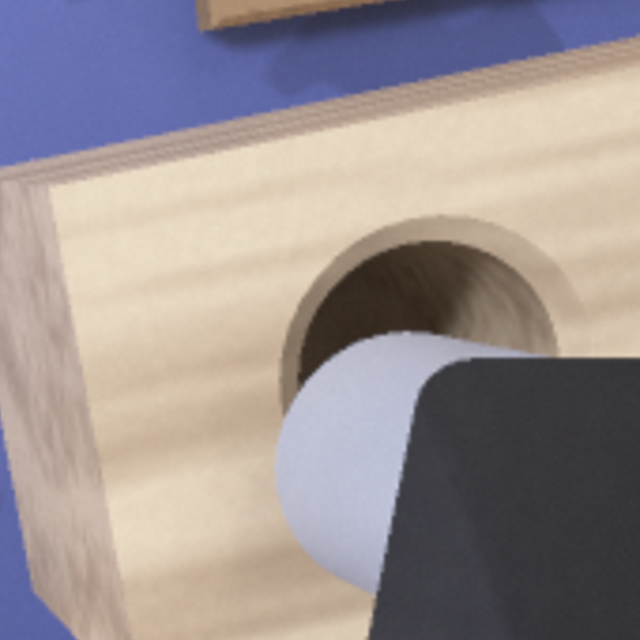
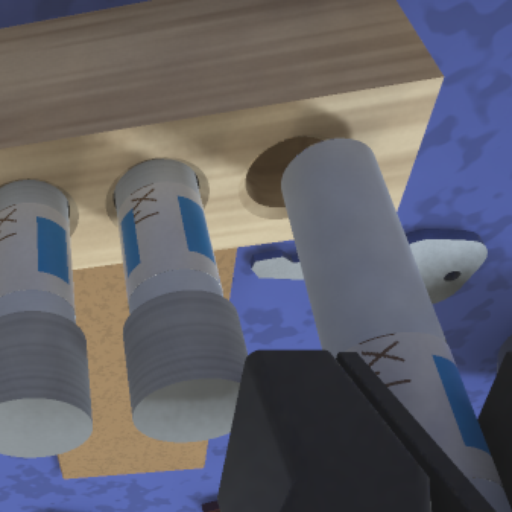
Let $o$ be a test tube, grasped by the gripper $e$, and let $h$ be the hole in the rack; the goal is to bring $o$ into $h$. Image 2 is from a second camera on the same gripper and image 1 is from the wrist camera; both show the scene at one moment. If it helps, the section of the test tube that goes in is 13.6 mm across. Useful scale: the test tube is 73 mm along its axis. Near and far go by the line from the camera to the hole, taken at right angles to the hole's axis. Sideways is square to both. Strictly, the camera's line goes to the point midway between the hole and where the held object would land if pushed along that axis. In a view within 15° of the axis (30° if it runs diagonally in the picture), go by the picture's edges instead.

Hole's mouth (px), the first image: [438, 375]
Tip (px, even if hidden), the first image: [396, 460]
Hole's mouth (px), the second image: [292, 179]
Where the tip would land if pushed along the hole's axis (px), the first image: [377, 452]
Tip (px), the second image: [326, 171]

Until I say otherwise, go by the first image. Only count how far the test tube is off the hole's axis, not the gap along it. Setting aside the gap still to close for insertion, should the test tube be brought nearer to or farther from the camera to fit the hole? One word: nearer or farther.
farther

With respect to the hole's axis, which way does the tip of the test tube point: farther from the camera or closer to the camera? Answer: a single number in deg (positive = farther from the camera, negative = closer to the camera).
-3

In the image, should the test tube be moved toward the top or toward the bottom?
Top

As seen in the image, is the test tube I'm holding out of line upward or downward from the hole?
downward
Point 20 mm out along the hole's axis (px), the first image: [594, 420]

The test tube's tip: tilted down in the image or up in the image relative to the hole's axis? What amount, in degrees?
Down, 1°
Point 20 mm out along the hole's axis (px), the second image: [325, 272]
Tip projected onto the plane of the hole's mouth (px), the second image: [321, 158]

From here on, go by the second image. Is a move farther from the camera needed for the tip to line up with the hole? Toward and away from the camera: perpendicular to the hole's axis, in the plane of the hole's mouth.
Yes
